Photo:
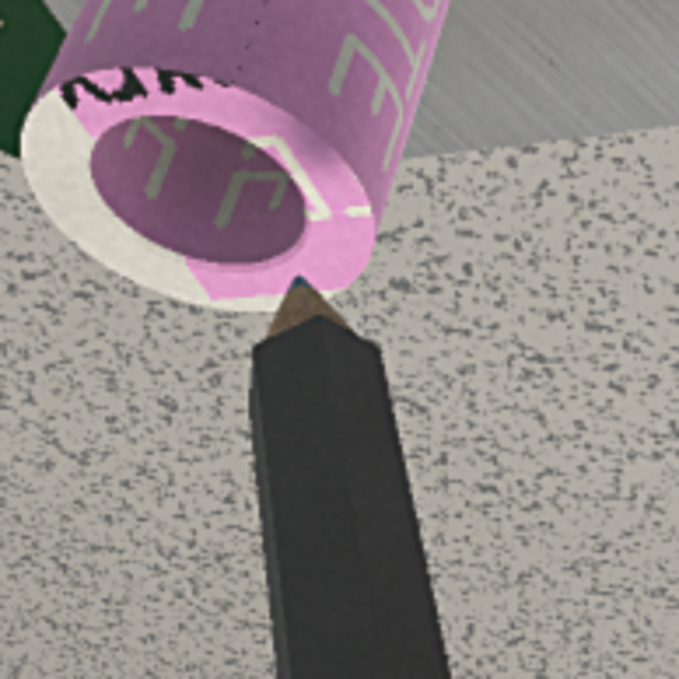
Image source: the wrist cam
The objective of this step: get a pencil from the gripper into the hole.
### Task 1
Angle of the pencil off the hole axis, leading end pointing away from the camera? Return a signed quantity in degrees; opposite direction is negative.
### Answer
27
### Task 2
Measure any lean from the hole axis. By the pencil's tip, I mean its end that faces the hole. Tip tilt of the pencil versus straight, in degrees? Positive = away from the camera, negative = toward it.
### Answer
+27°
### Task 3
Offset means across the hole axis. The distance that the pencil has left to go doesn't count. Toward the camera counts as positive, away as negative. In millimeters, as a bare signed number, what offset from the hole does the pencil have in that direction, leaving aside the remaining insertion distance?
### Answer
8
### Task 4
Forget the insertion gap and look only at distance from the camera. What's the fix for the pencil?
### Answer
Move it away from the camera.
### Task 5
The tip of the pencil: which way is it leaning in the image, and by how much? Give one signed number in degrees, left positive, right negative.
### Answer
14°
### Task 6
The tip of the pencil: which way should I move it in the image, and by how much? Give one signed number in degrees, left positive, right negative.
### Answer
-14°
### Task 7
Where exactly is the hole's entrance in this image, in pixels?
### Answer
[195, 197]
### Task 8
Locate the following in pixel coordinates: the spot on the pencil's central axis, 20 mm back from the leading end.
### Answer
[329, 475]
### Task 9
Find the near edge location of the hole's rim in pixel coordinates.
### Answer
[217, 130]
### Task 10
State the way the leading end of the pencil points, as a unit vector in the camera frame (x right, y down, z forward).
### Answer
[-0.12, -0.40, 0.91]
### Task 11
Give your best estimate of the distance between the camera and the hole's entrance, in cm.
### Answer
14.0 cm
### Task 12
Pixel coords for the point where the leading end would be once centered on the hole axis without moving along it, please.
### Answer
[154, 300]
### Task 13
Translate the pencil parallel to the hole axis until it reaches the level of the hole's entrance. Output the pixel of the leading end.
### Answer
[335, 174]
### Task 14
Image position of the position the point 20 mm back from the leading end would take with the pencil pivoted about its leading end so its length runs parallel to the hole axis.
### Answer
[204, 557]
